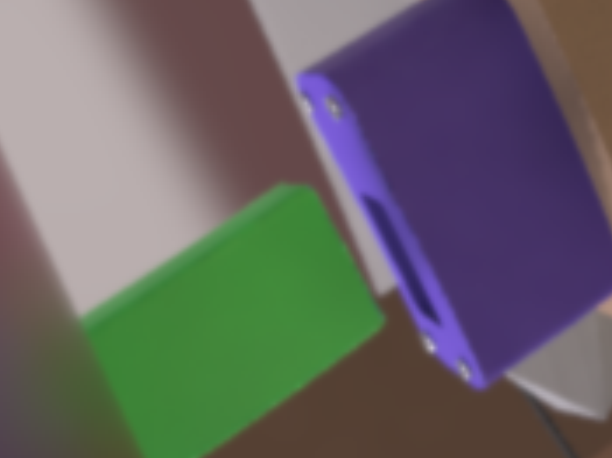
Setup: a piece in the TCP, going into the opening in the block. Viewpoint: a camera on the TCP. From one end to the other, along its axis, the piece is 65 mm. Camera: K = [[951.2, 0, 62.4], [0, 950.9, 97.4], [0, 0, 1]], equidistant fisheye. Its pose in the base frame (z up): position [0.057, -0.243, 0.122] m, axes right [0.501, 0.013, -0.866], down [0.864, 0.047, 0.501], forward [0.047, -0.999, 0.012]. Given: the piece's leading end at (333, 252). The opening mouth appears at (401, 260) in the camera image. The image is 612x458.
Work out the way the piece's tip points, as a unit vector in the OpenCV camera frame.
[0.84, -0.51, 0.19]
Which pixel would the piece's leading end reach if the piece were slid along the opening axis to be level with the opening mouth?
(397, 212)
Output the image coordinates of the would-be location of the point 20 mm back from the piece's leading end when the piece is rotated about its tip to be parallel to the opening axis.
(226, 316)
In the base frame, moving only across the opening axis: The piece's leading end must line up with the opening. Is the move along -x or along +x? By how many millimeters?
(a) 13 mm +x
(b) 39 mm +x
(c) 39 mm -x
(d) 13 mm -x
a
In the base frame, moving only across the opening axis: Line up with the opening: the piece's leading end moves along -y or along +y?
-y
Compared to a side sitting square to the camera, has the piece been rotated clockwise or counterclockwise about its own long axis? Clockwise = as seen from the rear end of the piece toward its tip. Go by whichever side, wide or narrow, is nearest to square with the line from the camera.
clockwise
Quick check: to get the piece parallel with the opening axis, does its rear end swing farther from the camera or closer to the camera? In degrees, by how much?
11° farther
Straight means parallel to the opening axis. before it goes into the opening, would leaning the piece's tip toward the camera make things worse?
no
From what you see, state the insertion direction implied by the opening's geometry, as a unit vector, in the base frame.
[0.00, 0.00, -1.00]
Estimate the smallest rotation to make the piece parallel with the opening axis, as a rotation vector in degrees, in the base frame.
[12, 0, 0]
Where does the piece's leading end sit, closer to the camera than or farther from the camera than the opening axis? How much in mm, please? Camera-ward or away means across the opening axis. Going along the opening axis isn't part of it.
Unclear from this view: probably between 28 mm closer and 14 mm closer. I'd look again from closer, or from another side.
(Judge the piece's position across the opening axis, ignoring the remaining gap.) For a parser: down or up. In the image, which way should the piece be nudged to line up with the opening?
down
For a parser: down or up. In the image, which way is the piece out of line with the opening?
up
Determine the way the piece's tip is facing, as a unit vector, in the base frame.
[-0.01, -0.20, -0.98]
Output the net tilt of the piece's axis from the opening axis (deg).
12
